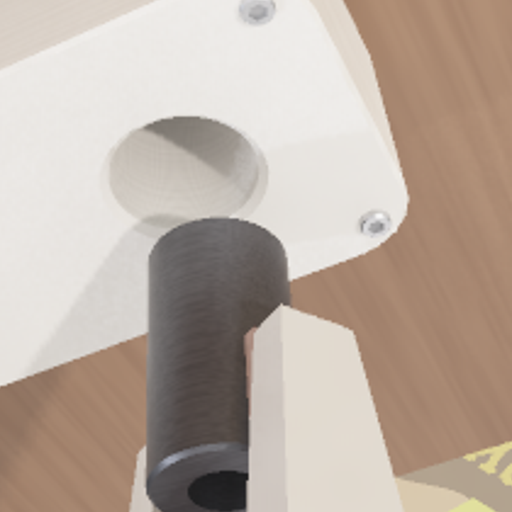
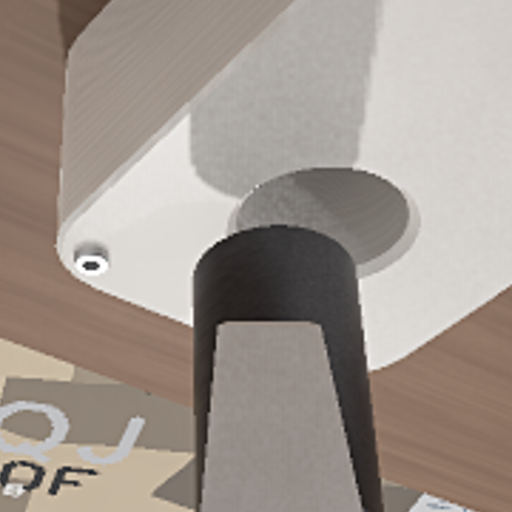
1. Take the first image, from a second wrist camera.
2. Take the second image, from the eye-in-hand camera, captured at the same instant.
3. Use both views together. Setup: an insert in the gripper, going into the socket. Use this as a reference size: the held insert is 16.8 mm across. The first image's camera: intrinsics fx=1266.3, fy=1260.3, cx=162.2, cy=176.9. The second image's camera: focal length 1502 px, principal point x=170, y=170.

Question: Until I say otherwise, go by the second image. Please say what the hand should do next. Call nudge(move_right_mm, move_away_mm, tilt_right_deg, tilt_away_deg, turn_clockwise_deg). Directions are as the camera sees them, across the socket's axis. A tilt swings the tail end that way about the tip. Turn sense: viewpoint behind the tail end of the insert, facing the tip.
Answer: nudge(5.5, 3.8, 0, 5, 0)
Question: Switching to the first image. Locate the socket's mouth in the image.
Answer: x=184, y=180
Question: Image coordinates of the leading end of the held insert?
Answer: x=217, y=264
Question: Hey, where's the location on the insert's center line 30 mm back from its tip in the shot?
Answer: x=226, y=483
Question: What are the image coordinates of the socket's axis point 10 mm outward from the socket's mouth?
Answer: x=188, y=237
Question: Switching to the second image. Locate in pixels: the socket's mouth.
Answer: x=323, y=229
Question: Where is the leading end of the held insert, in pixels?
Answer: x=274, y=280
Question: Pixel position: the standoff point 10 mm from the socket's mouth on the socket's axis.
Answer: x=329, y=305
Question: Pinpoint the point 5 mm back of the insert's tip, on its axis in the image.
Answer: x=277, y=319
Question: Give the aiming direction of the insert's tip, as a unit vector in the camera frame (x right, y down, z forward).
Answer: [0.00, -0.71, 0.70]
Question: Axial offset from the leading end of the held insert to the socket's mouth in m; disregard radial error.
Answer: 0.009 m
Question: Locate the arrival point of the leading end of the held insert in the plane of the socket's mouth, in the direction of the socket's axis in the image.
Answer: x=270, y=210
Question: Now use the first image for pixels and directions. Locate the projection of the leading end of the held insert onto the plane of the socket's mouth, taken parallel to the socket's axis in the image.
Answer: x=212, y=213
